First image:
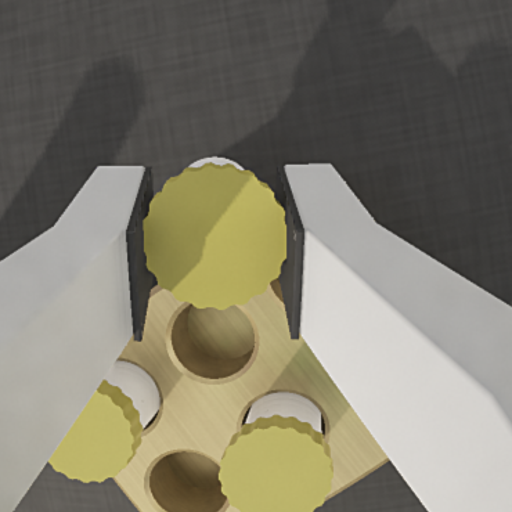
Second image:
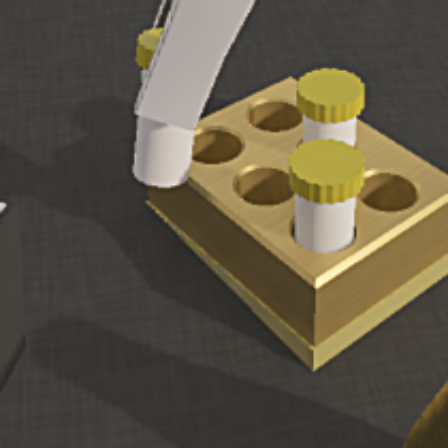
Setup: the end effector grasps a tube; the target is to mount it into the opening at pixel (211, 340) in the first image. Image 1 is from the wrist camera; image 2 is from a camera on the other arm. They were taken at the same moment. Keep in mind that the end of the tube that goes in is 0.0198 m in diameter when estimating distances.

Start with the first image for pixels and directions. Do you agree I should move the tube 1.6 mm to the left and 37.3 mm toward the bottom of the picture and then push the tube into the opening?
Not yet. Swing the tube's back end 9° to the left and 9° toward the top of the picture, pivoting on its tip. Then make that move, and slide it straight in.
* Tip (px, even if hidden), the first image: (214, 196)
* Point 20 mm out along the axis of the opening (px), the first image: (197, 358)
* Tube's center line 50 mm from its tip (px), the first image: (215, 238)
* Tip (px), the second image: (161, 174)
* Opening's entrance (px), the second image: (265, 183)
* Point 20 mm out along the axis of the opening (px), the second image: (265, 139)
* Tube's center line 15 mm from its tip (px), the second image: (164, 137)
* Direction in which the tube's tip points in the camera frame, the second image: [-0.14, 0.92, 0.37]
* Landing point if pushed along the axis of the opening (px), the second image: (162, 186)
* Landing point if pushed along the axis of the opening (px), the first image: (218, 196)
